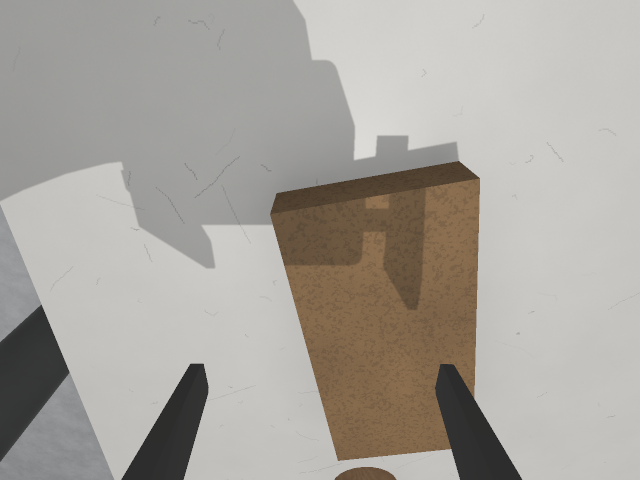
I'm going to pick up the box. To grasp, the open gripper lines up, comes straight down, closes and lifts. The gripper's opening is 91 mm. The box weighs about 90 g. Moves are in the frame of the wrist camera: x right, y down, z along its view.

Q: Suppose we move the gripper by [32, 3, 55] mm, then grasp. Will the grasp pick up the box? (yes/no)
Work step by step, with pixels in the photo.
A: Open fingertips: [295, 343] and [462, 344]
Their height above the table: 13 mm
Way in: a finger hits the box at [472, 349].
Answer: no
